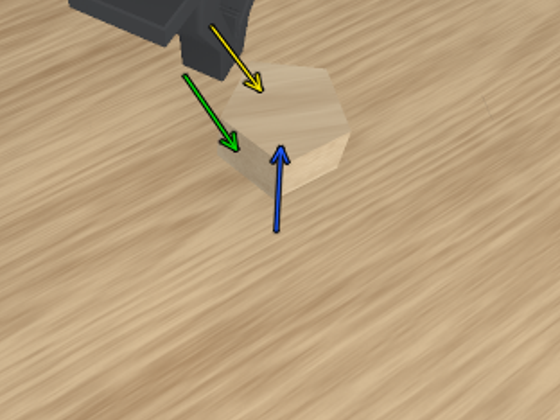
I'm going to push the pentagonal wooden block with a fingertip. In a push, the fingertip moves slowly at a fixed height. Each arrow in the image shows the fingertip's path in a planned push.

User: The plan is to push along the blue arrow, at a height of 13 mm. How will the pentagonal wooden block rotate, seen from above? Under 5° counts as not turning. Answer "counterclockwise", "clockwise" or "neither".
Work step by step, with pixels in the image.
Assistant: The push goes from (276, 231) to (280, 147).
In the image, it goes mostly up.
The center of mass is at (281, 126). Projected to the push's height, it's at (283, 120).
The push's line passes through the center of mass.
Pushing up, through the center of mass, slides it with almost no turn.
Answer: neither
